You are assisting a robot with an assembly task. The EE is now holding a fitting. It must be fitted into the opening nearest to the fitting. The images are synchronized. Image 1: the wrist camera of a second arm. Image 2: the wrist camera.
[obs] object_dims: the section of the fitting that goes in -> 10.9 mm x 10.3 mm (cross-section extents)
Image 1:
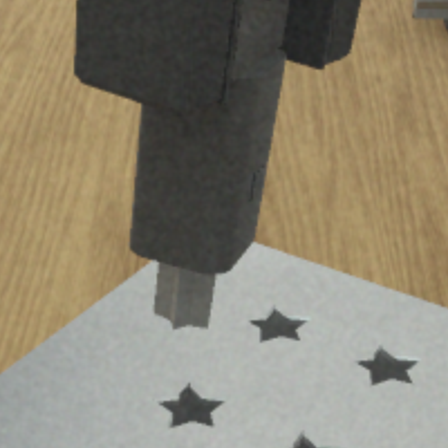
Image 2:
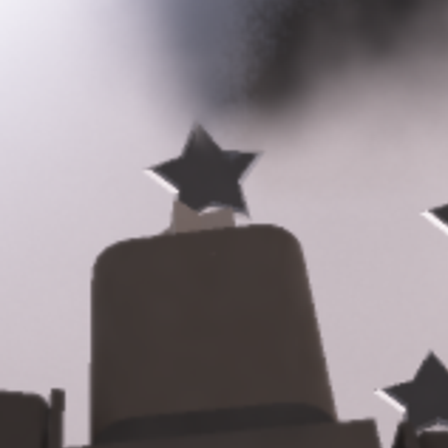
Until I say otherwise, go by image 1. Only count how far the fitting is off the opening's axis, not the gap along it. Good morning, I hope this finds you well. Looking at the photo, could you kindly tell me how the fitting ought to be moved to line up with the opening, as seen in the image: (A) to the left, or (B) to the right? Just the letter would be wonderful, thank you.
B

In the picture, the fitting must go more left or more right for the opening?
More right

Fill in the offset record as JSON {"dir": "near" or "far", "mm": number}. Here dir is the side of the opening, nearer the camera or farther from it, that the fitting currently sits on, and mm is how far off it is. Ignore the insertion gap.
{"dir": "far", "mm": 1.2}

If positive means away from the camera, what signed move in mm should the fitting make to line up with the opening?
-1.2 mm

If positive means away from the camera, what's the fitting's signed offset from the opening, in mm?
+1.2 mm

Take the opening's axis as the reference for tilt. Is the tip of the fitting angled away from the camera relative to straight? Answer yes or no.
no

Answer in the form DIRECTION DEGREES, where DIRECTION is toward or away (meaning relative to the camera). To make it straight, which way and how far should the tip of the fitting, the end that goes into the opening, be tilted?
away 6

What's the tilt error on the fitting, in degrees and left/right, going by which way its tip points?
6° left

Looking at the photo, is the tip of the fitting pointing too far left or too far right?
It's pointing too far left.

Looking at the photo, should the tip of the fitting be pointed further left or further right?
It should be pointed further right.

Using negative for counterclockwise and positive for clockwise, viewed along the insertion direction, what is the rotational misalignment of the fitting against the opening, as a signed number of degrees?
-14°
